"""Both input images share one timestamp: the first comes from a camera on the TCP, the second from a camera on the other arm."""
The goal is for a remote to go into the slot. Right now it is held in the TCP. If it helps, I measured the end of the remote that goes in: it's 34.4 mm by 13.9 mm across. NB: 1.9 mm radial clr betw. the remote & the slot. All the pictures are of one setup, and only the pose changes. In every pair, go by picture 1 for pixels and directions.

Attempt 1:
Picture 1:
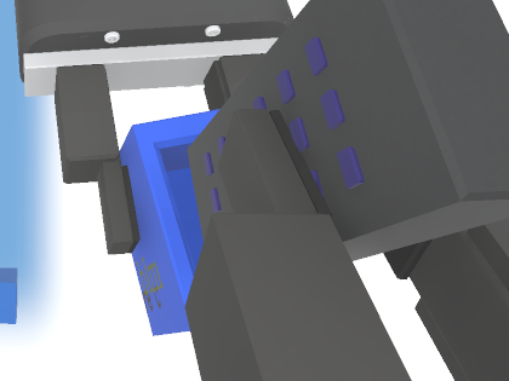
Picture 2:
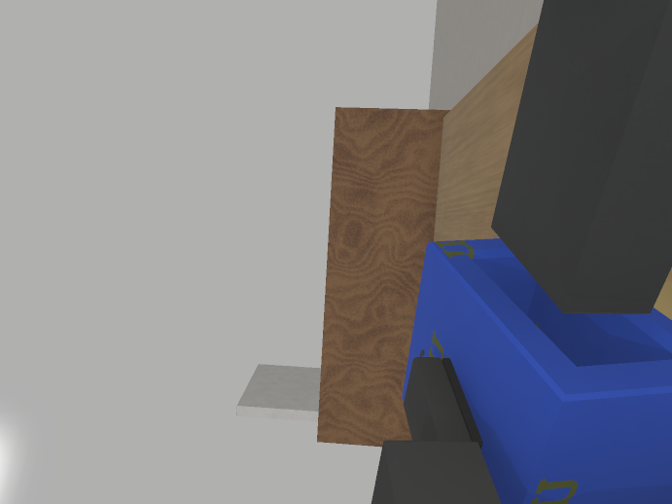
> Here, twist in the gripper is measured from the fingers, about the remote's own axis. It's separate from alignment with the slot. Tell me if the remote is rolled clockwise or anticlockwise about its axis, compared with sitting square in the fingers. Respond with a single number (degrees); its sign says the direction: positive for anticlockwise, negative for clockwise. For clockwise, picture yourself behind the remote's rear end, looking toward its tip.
+3

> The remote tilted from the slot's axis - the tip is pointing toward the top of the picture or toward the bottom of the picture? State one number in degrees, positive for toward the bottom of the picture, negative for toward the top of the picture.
0

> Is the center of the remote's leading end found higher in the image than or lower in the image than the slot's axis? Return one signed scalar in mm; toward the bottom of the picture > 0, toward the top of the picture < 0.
+2

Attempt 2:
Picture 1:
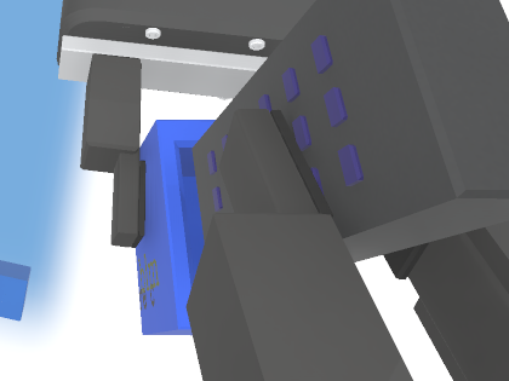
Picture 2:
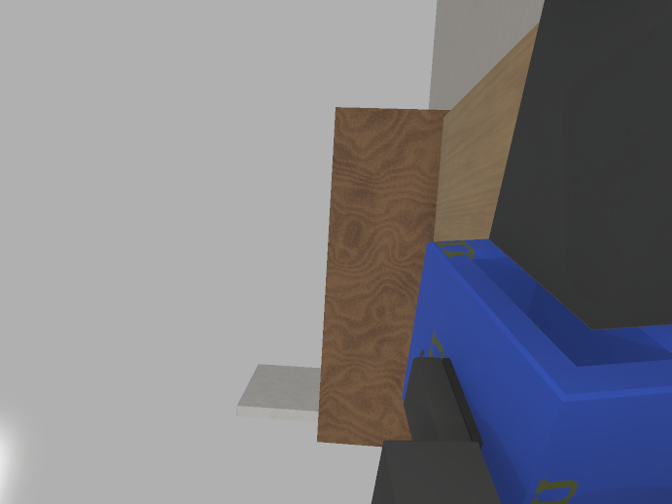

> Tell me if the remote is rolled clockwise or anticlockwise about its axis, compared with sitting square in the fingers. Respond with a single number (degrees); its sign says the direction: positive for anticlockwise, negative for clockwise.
0

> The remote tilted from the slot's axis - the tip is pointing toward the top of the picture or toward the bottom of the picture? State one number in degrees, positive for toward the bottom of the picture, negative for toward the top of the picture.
0

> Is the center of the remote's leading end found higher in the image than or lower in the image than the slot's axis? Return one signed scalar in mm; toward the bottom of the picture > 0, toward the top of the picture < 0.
0
